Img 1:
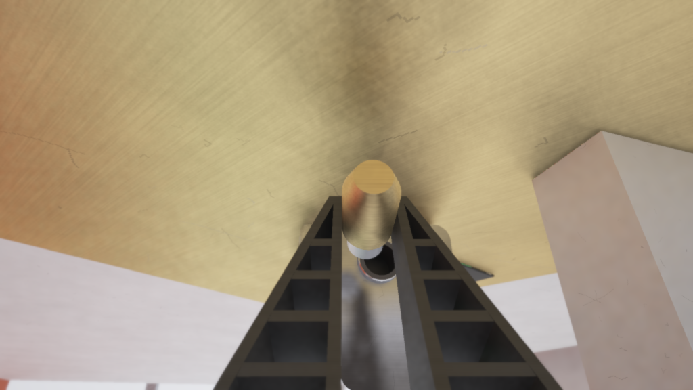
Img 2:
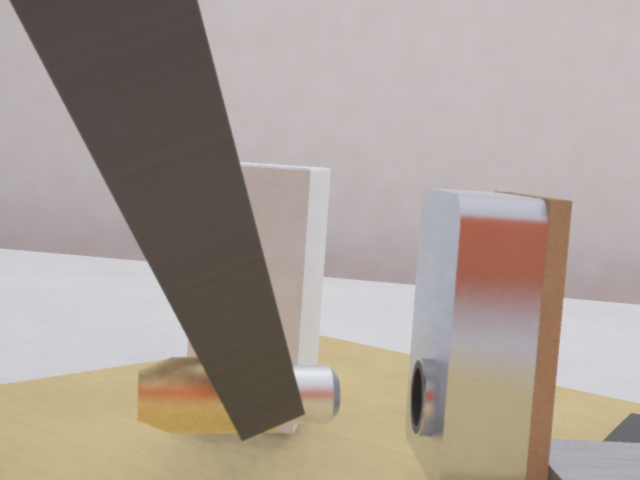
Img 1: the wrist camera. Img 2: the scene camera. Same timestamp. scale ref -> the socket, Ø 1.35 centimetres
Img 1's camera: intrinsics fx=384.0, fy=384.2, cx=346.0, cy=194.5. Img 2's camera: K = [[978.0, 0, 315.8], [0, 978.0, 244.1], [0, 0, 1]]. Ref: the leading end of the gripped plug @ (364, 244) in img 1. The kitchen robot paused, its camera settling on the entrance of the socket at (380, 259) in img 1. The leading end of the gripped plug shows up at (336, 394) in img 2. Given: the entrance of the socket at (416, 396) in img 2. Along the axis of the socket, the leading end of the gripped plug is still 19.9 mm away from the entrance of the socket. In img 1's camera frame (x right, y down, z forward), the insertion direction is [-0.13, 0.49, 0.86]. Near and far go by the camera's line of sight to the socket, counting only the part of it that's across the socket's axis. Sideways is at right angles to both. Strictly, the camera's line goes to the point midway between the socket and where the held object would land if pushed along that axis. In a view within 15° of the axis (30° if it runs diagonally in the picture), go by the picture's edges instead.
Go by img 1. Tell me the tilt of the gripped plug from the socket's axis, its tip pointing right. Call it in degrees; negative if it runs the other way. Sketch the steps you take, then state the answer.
Tip at (364, 244)
30 mm back along its center line: (370, 202)
If it were straight, that would be at (382, 205)
The difference has a component of 12.2 px left
At about 3.46 px/mm, that's 12.2 / 3.46 = 3.5 mm
Its tail end leans asin(3.5 / 30) = 7° that way, so its tip points right
So: 7
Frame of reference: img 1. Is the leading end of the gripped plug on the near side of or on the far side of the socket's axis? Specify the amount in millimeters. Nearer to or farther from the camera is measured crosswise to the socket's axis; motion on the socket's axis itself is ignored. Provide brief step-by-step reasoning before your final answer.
Img 1: tip at (364, 244), socket at (380, 259)
Img 2: tip at (336, 394), socket at (416, 396)
Let g be the gap along the axis, d the offset away from img 1's camera, and s the offset to the right in img 1
s ≈ -7.8 mm
In img 1 it looks 1.6 mm out along the axis: 0.4 g + 0.92 d + 0.06 s = 1.6
In img 2 it looks 17.8 mm out along the axis: 0.98 g + 0.12 d + 0.14 s = 17.8
Solving: g = 20.1 mm, d = -6.5 mm
So: Near side, 6.5 mm
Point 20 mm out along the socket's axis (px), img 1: (391, 240)
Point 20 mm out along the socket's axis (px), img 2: (331, 392)
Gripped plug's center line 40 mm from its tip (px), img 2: (153, 395)
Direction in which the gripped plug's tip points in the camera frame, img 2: [0.98, 0.02, 0.18]
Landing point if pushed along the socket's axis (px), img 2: (425, 398)
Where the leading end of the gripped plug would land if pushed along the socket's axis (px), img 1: (356, 263)
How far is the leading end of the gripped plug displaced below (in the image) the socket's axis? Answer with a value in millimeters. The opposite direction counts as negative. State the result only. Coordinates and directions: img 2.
0.3
